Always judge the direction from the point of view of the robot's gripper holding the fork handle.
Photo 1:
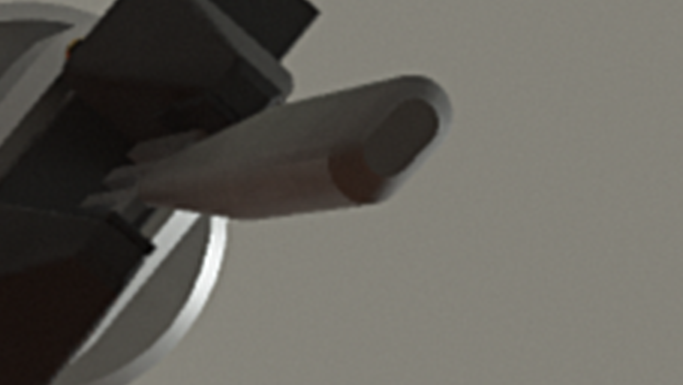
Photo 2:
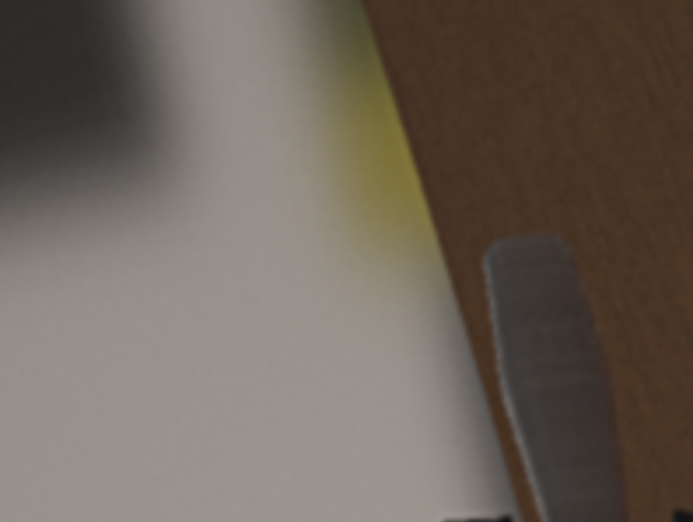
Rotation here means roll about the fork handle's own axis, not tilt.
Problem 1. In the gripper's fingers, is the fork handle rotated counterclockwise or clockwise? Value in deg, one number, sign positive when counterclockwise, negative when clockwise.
+4

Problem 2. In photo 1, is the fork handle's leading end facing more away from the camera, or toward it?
Toward

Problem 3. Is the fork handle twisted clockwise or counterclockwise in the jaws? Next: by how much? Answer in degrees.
Counterclockwise, 4°
